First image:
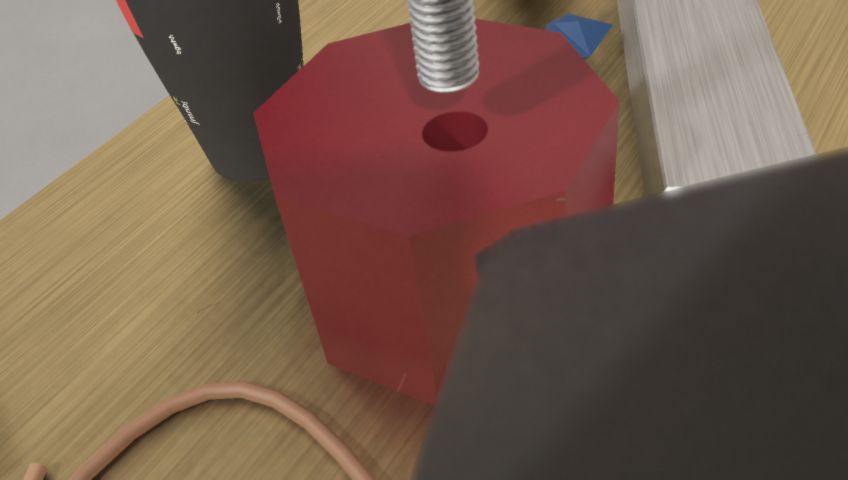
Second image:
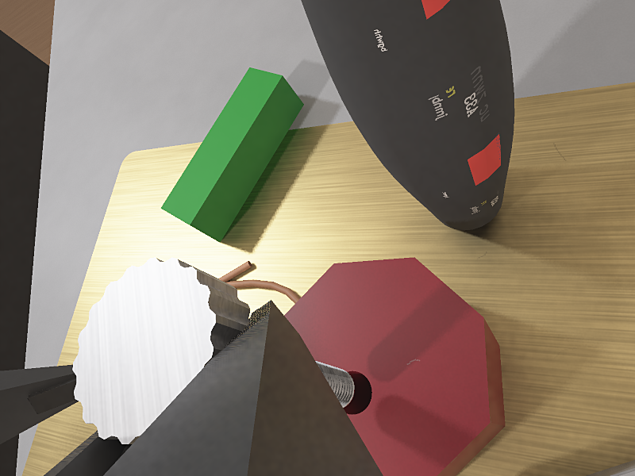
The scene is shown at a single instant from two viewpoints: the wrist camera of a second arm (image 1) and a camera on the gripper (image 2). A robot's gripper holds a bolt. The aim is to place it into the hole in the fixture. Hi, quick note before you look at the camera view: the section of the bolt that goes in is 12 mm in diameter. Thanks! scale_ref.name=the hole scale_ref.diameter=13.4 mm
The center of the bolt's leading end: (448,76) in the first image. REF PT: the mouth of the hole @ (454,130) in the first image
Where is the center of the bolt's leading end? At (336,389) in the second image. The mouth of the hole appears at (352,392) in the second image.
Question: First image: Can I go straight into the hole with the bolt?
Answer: Yes. It's lined up and straight, so guide it straight in.

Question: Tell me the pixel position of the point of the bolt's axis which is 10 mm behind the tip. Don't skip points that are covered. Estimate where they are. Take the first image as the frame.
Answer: (443,29)

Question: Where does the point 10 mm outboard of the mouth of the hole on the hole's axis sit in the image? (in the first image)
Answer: (450,89)

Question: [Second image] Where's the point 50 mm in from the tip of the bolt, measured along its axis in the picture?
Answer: (244,367)

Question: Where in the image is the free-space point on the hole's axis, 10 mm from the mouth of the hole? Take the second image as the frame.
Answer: (340,389)

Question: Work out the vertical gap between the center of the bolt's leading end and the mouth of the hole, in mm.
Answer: 13 mm

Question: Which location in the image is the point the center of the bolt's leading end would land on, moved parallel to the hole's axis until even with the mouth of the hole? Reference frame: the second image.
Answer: (352,392)

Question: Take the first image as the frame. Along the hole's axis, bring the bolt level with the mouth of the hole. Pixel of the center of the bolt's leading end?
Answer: (454,130)

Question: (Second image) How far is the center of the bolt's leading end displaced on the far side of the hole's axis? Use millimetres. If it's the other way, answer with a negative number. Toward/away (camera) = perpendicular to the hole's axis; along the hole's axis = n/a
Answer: 0

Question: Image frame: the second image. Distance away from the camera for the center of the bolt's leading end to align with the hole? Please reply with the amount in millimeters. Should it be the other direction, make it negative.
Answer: 0
